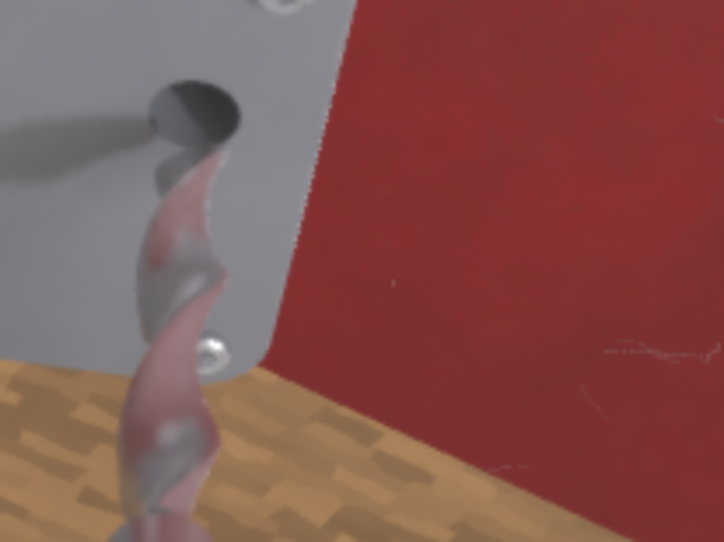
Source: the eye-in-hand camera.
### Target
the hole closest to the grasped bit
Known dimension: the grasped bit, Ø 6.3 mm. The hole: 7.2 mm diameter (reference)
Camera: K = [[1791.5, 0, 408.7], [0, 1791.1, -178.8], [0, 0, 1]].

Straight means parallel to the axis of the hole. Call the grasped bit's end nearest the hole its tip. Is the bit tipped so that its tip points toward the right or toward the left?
Its tip points toward the left.
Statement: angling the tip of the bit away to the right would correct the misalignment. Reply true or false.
true
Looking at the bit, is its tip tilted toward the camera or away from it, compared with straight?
away
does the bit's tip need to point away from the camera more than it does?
no
